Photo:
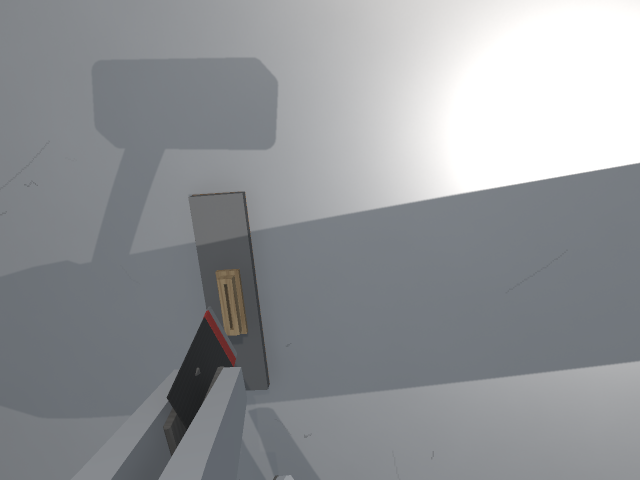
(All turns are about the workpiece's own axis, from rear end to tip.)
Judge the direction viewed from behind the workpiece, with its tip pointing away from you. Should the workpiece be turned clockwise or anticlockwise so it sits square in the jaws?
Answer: Clockwise
